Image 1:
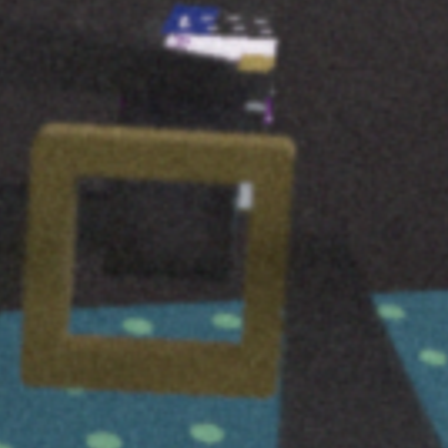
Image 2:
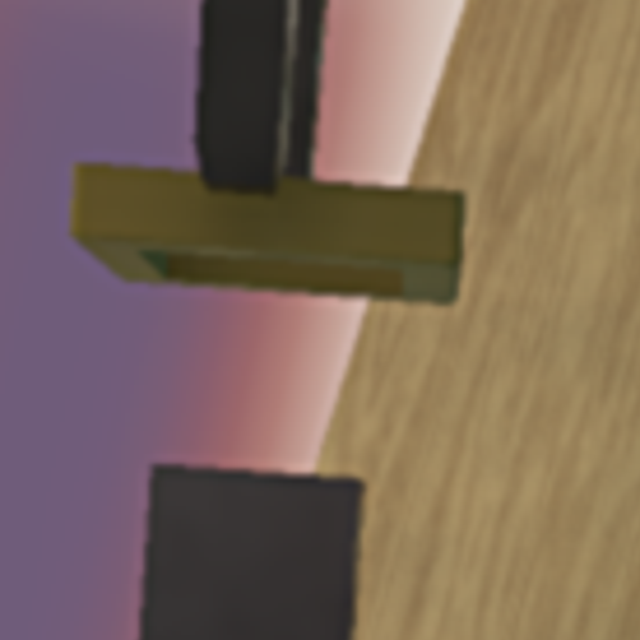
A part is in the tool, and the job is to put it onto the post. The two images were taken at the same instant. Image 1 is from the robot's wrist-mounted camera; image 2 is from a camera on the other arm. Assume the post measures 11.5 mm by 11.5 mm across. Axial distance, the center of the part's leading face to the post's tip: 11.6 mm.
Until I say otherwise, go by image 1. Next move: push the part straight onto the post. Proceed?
Yes. It's lined up and straight, so guide it straight on.
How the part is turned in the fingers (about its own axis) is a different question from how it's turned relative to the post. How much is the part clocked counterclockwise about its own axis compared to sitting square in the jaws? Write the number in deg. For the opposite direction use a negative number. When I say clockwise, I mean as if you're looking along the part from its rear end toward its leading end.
0
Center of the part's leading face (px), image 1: [160, 253]
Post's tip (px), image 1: [169, 217]
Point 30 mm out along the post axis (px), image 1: [138, 323]
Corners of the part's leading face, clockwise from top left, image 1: [41, 122], [294, 137], [278, 382], [27, 369]
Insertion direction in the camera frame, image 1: [-0.07, -0.07, 1.00]
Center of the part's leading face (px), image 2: [277, 274]
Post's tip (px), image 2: [263, 473]
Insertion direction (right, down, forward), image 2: [-0.07, 1.00, -0.03]
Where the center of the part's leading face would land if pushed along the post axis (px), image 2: [263, 474]
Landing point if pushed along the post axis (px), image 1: [171, 218]
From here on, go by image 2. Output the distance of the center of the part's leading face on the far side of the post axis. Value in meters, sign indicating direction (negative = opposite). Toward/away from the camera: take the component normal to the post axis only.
0.0001
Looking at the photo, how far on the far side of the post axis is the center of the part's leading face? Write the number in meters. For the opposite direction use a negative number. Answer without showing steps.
0.0001
